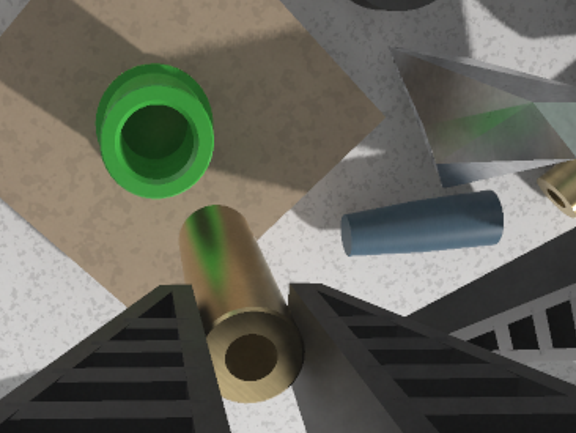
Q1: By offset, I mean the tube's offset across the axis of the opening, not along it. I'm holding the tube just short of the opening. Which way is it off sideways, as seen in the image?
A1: Right.

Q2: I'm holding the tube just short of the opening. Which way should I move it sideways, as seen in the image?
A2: Left.

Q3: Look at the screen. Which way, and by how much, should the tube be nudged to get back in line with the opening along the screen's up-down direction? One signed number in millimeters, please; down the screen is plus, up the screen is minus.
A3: -15.2 mm
